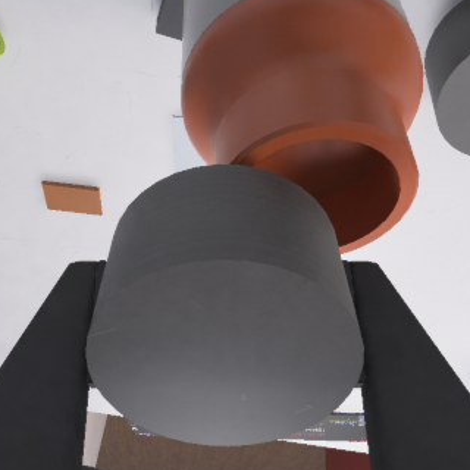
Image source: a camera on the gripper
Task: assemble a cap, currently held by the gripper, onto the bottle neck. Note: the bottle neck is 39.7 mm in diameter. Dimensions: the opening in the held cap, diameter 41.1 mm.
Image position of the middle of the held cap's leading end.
(223, 262)
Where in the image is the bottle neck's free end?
(315, 201)
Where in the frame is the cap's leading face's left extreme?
(114, 272)
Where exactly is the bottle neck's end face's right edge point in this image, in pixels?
(414, 191)
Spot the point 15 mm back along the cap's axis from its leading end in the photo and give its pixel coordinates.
(223, 313)
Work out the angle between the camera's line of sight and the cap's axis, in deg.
39.1
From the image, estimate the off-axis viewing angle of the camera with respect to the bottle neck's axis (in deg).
48.2
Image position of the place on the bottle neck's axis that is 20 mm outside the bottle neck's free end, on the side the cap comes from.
(329, 285)
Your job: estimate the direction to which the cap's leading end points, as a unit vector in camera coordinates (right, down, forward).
[0.03, -0.62, 0.78]
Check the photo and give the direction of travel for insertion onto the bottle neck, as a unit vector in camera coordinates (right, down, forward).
[0.00, -0.79, 0.61]
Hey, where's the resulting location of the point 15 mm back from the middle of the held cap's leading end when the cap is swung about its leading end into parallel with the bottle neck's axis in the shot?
(225, 326)
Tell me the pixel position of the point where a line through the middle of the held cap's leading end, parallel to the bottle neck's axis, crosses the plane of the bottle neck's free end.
(222, 234)
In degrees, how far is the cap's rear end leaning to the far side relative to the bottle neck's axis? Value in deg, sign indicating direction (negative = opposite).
-14.1
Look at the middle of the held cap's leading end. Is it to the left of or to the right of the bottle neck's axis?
Left
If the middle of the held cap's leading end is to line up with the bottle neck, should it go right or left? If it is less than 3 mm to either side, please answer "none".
Right
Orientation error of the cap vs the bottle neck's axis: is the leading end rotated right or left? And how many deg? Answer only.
0.3° left
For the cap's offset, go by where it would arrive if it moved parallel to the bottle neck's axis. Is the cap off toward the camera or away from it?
away
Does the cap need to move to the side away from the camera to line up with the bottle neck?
No
